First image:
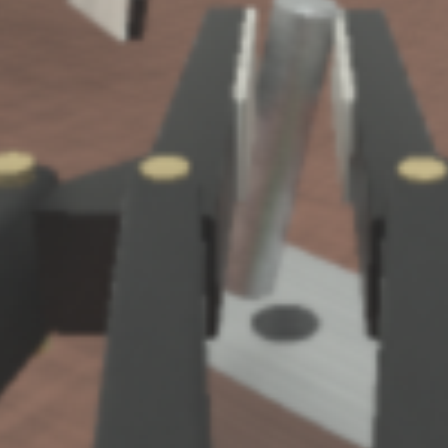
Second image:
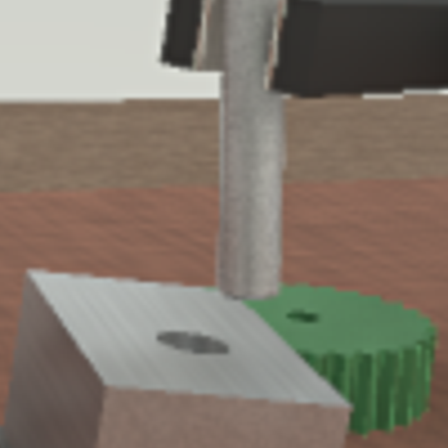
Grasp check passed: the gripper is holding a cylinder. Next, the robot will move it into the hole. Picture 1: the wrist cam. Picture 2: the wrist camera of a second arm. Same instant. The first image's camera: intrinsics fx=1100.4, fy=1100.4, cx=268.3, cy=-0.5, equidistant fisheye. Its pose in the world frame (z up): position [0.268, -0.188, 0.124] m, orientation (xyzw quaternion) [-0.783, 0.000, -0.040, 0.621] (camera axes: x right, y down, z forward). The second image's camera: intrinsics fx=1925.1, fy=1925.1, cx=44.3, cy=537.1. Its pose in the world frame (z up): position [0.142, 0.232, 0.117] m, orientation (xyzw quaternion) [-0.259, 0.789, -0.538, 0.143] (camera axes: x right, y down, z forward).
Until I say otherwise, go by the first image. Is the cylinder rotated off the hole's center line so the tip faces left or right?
left
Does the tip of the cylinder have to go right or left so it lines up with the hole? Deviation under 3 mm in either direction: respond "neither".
right
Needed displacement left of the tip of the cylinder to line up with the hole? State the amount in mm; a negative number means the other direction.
-6.7
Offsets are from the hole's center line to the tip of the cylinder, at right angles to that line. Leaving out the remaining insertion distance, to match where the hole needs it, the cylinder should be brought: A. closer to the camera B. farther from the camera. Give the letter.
B
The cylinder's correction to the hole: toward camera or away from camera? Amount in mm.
Away from camera, 2.7 mm.
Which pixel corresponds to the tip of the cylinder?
(244, 285)
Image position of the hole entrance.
(285, 322)
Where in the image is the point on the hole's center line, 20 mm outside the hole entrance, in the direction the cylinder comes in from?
(285, 219)
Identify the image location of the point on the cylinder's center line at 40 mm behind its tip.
(295, 60)
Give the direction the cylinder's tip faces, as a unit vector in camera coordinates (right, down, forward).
[-0.20, 0.93, 0.30]
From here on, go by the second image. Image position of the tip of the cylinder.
(248, 296)
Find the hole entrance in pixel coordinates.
(193, 343)
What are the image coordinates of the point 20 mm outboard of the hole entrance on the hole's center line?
(216, 218)
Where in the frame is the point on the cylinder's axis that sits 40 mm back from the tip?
(253, 30)
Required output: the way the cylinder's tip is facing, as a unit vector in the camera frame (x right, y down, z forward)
[0.01, 0.97, 0.24]
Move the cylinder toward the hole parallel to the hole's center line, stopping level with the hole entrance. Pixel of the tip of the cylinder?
(238, 352)
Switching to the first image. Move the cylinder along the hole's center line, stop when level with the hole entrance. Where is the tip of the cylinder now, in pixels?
(244, 331)
